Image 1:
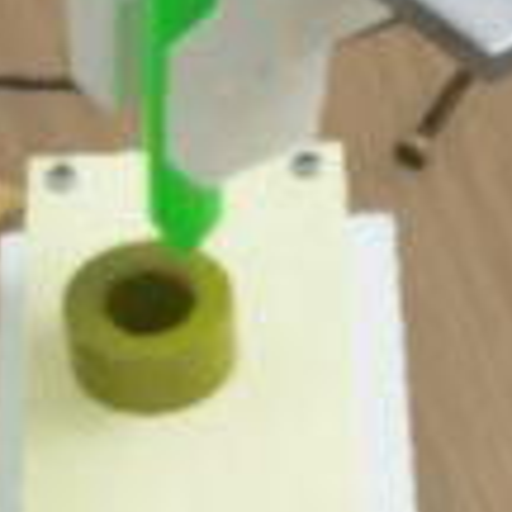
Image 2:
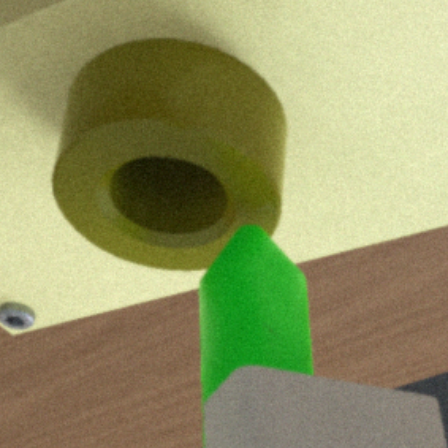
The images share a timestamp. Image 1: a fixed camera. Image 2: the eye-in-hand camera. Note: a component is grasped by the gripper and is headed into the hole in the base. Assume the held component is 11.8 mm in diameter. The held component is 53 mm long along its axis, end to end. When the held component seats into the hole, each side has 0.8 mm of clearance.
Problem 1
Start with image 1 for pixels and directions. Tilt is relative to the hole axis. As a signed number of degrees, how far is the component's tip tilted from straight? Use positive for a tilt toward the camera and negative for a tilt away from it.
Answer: +4°
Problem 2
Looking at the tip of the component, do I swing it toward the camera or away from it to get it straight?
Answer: Away
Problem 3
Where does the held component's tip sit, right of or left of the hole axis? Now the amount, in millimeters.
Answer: right, 6.3 mm
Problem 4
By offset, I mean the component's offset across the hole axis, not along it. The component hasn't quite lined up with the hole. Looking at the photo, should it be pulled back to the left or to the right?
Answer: It should be pulled back to the left.
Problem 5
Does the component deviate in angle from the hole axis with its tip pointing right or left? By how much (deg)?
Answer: left, 6°
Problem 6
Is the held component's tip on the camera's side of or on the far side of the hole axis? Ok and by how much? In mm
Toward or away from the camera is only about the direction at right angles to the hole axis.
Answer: far side, 7.3 mm
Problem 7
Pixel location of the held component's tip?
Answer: x=184, y=248
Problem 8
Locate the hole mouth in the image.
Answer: x=147, y=297
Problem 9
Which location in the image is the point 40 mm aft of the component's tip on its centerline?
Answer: x=188, y=31
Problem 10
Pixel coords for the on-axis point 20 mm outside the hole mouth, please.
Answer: x=135, y=200
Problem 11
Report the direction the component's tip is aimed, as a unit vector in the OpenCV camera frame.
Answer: [-0.09, 0.68, 0.73]
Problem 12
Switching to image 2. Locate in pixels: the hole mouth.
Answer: x=167, y=205
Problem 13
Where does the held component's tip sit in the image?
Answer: x=249, y=232
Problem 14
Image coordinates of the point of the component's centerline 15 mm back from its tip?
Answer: x=256, y=349
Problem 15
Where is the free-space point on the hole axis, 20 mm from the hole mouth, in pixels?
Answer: x=146, y=357
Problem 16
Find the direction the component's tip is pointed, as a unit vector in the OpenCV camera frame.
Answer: [-0.06, -0.91, 0.41]
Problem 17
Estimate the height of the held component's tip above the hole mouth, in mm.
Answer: 2.0 mm
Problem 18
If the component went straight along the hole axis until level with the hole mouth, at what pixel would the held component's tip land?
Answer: x=251, y=218
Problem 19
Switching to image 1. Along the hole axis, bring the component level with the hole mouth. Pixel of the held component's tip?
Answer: x=185, y=258
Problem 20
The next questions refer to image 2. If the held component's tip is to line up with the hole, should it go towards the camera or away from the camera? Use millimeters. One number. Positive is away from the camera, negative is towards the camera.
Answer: -0.4
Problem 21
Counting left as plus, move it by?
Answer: 9.6 mm
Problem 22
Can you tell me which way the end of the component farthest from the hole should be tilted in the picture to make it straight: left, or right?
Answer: Left
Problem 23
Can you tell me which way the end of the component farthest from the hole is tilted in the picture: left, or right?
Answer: Right
